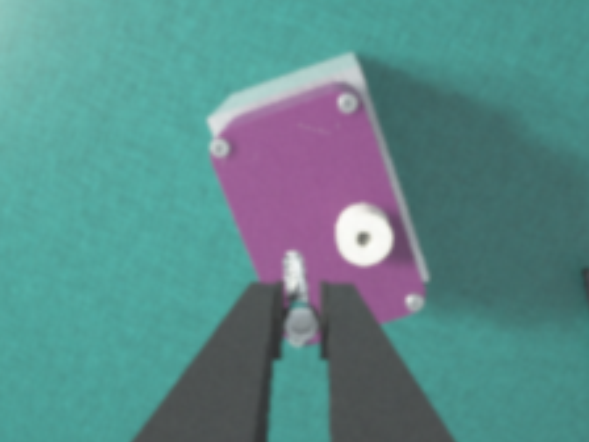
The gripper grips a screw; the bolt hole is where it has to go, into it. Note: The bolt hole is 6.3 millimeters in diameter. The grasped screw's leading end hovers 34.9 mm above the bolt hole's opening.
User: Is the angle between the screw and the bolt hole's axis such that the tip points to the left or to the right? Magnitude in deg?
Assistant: 6° left
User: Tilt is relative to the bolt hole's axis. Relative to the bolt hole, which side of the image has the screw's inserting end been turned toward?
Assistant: Left
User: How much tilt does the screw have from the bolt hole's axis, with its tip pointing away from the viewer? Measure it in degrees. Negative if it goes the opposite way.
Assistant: 0
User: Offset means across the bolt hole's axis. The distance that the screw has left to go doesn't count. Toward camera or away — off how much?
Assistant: 6.8 mm toward the camera.
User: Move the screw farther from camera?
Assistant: Yes
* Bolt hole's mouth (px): (364, 239)
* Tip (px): (293, 259)
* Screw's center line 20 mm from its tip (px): (296, 287)
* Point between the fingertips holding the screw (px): (301, 298)
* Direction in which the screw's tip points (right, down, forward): [-0.08, -0.27, 0.96]
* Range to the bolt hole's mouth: 23.5 cm
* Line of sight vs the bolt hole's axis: 21°
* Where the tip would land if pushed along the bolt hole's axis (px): (298, 222)
